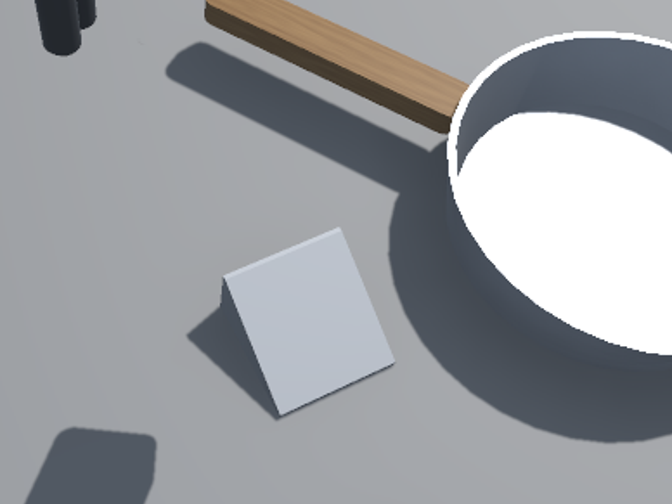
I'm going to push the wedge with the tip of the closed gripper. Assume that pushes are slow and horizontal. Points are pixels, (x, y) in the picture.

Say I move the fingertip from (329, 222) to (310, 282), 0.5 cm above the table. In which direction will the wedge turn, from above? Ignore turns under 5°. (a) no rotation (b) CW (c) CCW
b
